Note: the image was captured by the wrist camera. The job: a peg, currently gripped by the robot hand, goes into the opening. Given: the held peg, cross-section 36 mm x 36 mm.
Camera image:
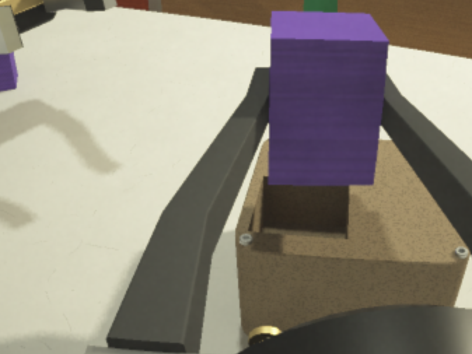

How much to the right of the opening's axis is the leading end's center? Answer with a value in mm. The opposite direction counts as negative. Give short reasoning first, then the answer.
Leading end at [317, 159], opening at [302, 205]
Gap along the axis ≈ 25.6 mm
Pushed straight in, it lands at [314, 213]
Its miss has a component of 13.1 px right
Scale that way ≈ 2.5 px/mm
Offset = 13.1 / 2.5 = 5.2 mm
So: 5.2
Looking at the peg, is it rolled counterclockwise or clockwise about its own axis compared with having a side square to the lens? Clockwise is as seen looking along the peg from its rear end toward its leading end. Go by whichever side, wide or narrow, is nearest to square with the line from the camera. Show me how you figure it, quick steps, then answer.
Across its leading end, its midline runs from [268, 158] to [365, 159]
Square to the camera, that would run from [269, 156] to [366, 162]
So it's rolled about 6° counterclockwise
So: Counterclockwise
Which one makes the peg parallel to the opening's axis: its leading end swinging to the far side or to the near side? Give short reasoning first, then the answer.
Leading end at [317, 159]
50 mm back along its center line: [325, 27]
If it were straight, that would be at [322, 29]
The difference has a component of 2.6 px to the far side
At about 0.94 px/mm, that's 2.6 / 0.94 = 2.8 mm
Its rear end leans asin(2.8 / 50) = 3° that way, so its leading end points to the near side
So: Far side
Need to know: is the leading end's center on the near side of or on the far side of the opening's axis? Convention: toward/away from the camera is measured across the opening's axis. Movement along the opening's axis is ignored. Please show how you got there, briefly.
Leading end at [317, 159], opening at [302, 205]
Gap along the axis ≈ 25.6 mm
Pushed straight in, it lands at [314, 213]
Its miss has a component of 7.7 px to the near side
Scale that way ≈ 1.53 px/mm
Offset = 7.7 / 1.53 = 5.0 mm
So: Near side
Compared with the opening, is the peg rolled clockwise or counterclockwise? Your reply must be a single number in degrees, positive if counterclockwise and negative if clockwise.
8
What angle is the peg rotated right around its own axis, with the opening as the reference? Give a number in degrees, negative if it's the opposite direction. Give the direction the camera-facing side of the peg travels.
8
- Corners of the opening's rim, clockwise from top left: [263, 175], [349, 181], [347, 239], [247, 231]
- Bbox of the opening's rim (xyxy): [247, 175, 349, 239]
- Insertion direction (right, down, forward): [0.00, 0.91, 0.42]
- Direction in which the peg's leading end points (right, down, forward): [-0.02, 0.93, 0.37]
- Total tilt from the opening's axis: 3°
